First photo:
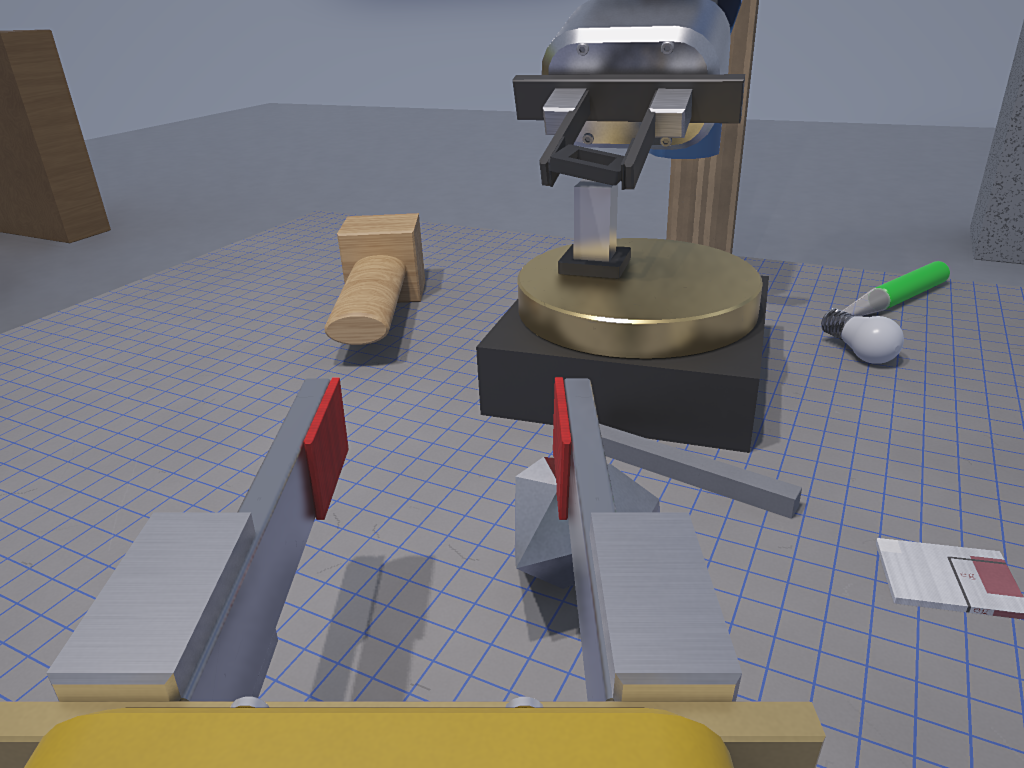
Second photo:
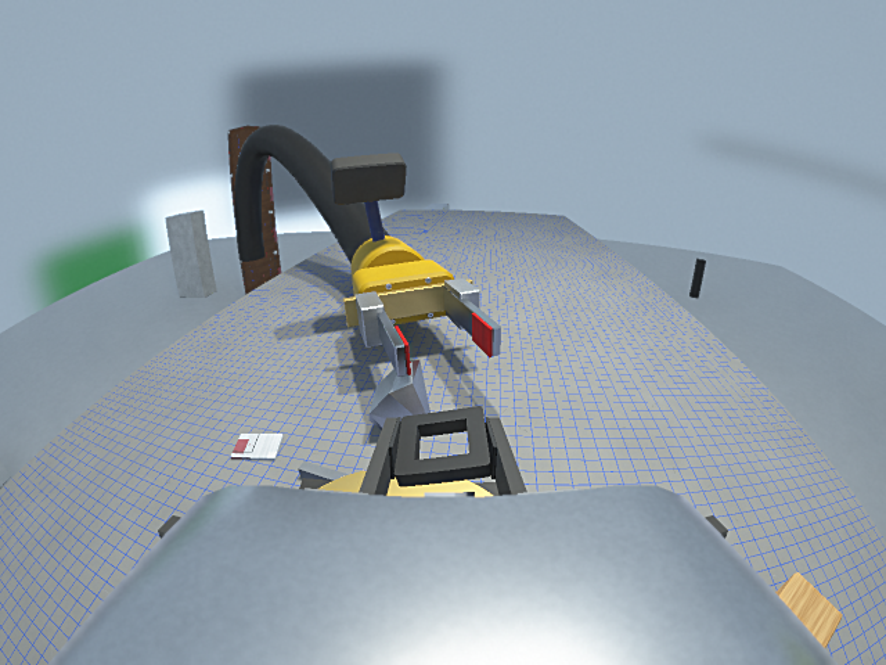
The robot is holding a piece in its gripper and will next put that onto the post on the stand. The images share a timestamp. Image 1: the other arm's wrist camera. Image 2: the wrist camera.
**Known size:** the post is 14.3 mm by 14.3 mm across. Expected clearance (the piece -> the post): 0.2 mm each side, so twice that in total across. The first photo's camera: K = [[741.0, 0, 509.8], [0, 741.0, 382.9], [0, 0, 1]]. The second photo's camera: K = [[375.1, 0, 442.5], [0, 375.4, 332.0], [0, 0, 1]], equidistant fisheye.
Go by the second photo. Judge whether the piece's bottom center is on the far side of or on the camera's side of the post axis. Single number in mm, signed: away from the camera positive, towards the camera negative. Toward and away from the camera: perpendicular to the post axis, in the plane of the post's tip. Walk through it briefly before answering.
The second photo: bottom at (444, 451), post at (450, 511)
The first photo: bottom at (590, 171), post at (596, 183)
Let g be the gap along the axis, d the offset away from the second photo's camera, and s the offset to the right in the second photo
s ≈ -1.8 mm
In the second photo it looks 17.6 mm out along the axis: 0.61 g + 0.79 d + 0.01 s = 17.6
In the first photo it looks 4.3 mm out along the axis: 0.97 g - 0.22 d + 0.06 s = 4.3
Solving: g = 8.2 mm, d = 16.0 mm
Answer: 16.0
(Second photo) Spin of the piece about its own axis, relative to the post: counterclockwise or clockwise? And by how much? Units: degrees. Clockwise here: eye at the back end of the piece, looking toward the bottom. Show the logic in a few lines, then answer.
Across its bottom, its midline runs from (402, 455) to (488, 445)
Matched to the post, that would run from (402, 456) to (487, 444)
So it's rolled about 1° clockwise
Answer: 1 deg clockwise
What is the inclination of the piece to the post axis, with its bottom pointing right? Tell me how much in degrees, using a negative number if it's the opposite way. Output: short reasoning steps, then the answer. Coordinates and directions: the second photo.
Bottom at (444, 451)
10 mm back along its center line: (438, 425)
If it were straight, that would be at (444, 424)
The difference has a component of 6.4 px left
At about 3.69 px/mm, that's 6.4 / 3.69 = 1.7 mm
Its back end leans asin(1.7 / 10) = 10° that way, so its bottom points right
Answer: 10
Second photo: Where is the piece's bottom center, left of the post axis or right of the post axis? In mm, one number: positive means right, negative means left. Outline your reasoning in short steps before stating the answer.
Bottom at (444, 451), post at (450, 511)
Gap along the axis ≈ 8.1 mm
Pushed straight on, it lands at (444, 470)
Its miss has a component of 6.2 px left
Scale that way ≈ 3.52 px/mm
Offset = 6.2 / 3.52 = 1.8 mm
Answer: -1.8
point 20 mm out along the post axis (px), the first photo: (597, 129)
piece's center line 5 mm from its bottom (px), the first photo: (592, 157)
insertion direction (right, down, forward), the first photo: [0.04, 0.88, 0.47]
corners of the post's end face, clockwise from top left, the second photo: (424, 492), (474, 491), (478, 532), (423, 533)
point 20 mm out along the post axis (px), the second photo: (451, 460)
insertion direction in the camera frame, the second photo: [0.00, 0.91, 0.42]
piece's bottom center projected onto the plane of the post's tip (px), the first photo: (589, 193)
